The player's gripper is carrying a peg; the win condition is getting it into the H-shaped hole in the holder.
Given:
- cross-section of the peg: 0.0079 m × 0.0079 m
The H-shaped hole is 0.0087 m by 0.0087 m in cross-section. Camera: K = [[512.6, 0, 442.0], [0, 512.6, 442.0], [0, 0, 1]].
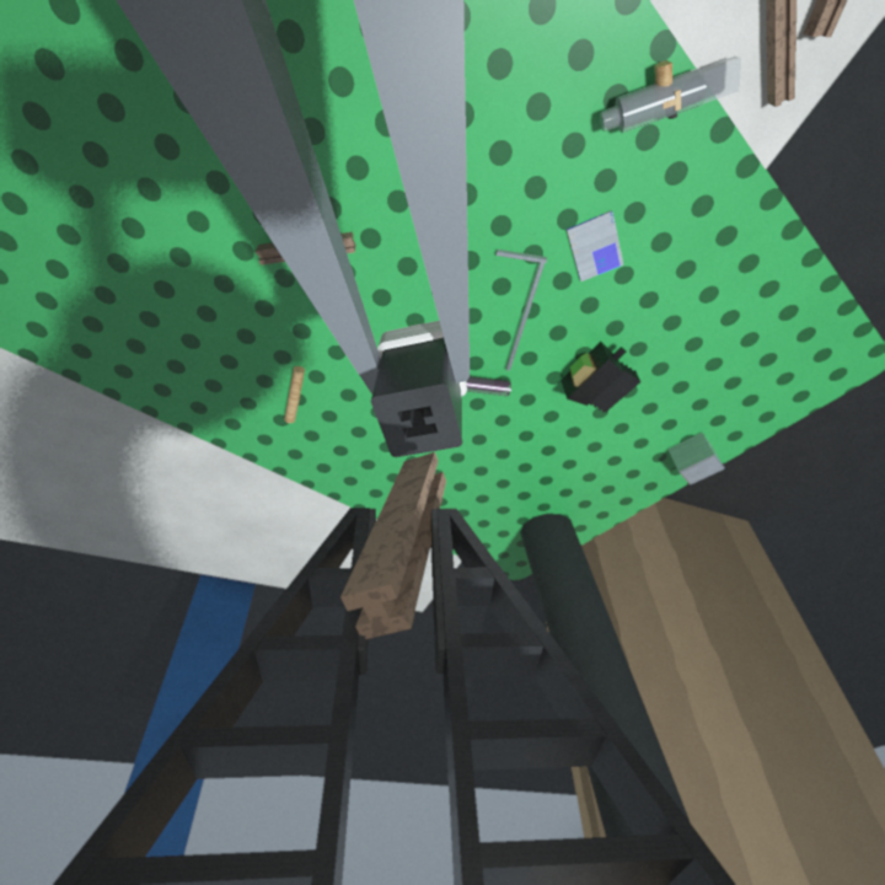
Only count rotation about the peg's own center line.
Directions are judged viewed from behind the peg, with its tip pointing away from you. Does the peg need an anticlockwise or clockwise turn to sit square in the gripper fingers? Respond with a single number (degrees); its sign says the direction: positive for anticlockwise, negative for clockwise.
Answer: -23
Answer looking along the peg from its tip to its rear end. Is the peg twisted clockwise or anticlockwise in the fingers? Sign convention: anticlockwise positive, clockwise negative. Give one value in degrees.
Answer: -23
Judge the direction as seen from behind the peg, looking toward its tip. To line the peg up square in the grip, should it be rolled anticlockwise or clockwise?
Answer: Clockwise
